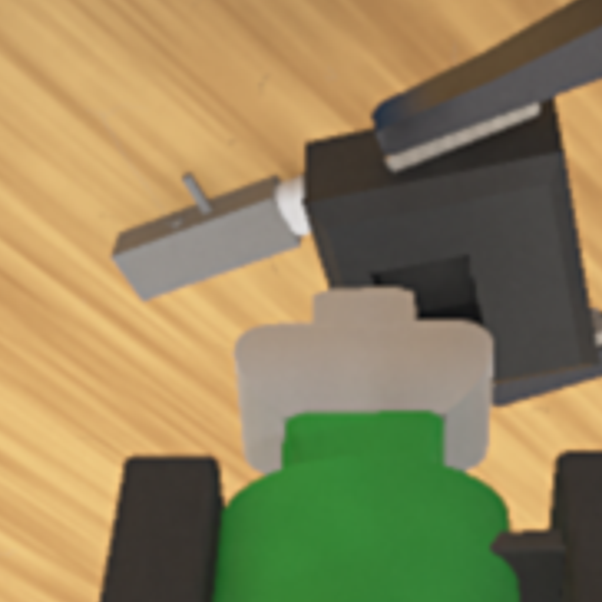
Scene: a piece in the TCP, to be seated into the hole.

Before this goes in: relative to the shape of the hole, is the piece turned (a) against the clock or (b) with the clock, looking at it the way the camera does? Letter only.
b
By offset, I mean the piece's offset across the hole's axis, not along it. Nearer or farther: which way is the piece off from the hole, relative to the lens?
Nearer
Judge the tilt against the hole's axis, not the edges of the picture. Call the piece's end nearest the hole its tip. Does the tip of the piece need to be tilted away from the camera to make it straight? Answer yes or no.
no
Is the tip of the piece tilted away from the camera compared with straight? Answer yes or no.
yes
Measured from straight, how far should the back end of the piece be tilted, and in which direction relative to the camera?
2°, away from the camera
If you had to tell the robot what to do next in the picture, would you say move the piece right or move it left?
I'd say move it right.
